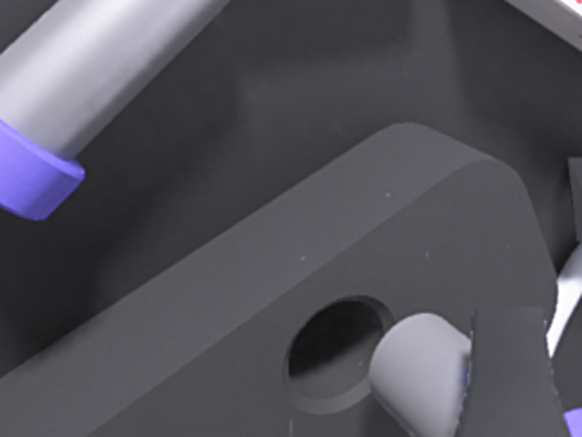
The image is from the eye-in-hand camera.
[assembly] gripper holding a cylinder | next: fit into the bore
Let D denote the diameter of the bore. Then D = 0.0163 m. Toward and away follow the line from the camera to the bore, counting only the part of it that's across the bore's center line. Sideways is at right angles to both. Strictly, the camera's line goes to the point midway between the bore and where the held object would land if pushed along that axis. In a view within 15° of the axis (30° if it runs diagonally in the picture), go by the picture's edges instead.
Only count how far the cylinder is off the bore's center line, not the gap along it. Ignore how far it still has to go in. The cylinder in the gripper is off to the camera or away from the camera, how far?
Away from the camera, 4.5 mm.
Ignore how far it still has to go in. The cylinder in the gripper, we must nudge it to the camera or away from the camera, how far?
To the camera, 4.5 mm.
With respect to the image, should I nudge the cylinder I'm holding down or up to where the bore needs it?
down
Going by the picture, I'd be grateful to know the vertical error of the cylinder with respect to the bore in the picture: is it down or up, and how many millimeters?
Up, 6.6 mm
